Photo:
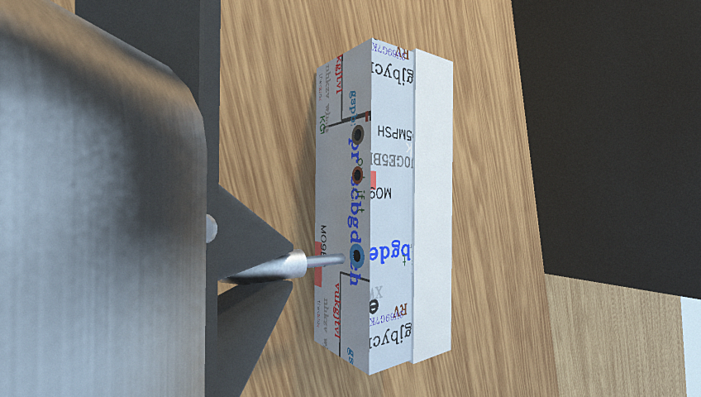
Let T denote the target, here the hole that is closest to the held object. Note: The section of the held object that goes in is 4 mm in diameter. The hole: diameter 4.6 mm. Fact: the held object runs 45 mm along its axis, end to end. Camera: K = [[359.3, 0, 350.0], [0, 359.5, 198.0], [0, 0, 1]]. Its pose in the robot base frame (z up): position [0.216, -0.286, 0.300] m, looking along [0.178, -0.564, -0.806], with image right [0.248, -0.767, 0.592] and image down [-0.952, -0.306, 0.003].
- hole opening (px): (356, 255)
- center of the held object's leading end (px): (343, 258)
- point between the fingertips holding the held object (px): (270, 265)
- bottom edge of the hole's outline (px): (357, 262)
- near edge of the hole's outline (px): (360, 255)
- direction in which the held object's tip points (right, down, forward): [0.81, 0.01, 0.59]
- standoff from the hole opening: 4.1 mm
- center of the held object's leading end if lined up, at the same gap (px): (347, 256)
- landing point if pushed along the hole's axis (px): (351, 257)
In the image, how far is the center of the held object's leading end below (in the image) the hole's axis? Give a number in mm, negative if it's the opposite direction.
0.3
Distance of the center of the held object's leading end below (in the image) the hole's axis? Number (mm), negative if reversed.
0.3
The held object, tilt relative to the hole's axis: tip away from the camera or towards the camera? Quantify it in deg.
0.0°
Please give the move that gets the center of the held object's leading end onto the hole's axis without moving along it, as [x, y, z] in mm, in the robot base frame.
[0.9, 0.3, 3.1]
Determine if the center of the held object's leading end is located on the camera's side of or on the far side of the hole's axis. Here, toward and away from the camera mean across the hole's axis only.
far side
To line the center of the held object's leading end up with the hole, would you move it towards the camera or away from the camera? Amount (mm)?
towards, 3.2 mm
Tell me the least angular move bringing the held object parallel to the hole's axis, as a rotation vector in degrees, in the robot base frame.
[0, 0, 0]
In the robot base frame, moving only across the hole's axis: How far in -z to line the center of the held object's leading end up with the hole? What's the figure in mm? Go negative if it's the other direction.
-3.1
